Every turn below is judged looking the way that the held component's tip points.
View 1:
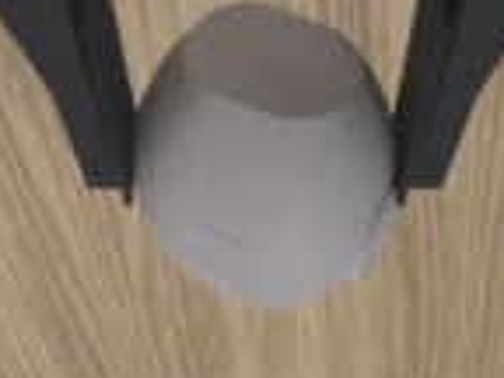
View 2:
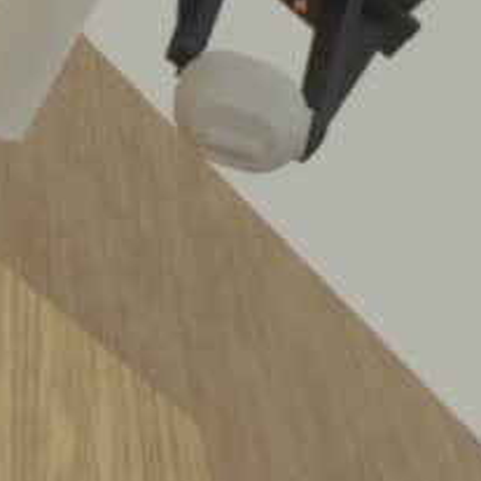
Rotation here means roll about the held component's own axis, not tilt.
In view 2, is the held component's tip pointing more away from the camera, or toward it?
toward
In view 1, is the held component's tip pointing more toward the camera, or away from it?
away
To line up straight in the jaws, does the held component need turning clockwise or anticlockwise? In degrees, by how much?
anticlockwise, 25°
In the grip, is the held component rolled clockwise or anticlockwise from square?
clockwise
